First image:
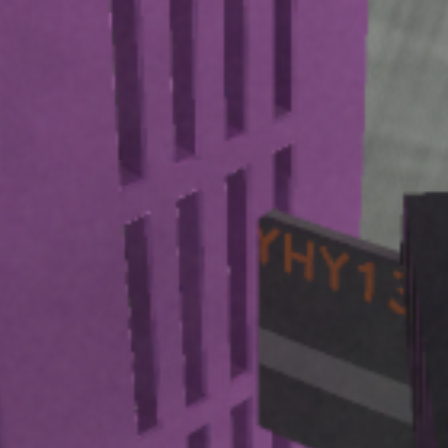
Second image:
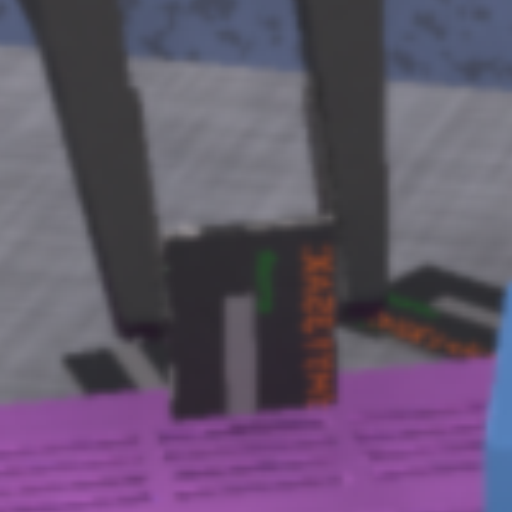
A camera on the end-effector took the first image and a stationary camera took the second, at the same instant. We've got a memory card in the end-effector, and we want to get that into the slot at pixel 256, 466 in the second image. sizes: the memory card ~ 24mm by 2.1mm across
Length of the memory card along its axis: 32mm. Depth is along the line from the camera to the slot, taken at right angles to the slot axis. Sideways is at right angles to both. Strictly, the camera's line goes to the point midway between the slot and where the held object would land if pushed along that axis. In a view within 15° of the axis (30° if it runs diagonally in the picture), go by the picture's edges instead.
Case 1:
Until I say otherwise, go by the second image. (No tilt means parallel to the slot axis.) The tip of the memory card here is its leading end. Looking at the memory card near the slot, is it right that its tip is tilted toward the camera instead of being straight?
No
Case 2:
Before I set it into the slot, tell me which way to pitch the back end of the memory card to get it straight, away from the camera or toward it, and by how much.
Away from the camera by 9.9°
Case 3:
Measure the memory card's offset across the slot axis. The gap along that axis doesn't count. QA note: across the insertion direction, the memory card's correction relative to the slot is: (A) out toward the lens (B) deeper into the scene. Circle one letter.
A
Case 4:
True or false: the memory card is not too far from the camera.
False
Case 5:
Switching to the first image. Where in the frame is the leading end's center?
(263, 322)
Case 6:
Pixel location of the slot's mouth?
(239, 280)
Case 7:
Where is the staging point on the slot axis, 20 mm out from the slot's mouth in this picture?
(399, 366)
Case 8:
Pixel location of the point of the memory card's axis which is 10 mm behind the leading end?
(356, 359)
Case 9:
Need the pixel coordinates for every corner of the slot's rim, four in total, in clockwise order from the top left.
(228, 177), (248, 168), (250, 371), (232, 382)
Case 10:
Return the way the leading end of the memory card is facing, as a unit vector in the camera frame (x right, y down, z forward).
[-0.83, -0.18, 0.53]
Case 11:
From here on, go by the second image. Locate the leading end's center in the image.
(253, 410)
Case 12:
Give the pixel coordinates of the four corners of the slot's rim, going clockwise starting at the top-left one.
(170, 470), (338, 454), (341, 462), (173, 478)
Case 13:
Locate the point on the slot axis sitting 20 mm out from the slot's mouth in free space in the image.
(251, 340)
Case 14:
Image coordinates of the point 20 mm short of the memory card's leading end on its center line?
(251, 295)
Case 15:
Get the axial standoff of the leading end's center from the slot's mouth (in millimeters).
7
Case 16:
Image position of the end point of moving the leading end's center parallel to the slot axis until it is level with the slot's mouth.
(255, 454)
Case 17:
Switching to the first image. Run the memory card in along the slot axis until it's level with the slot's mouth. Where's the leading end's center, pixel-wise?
(210, 292)
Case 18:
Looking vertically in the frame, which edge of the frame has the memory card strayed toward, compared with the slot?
The bottom edge
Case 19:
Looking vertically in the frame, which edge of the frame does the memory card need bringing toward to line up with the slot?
The top edge
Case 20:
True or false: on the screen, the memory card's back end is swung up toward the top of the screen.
True
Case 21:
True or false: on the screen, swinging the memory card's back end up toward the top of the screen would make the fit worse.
True
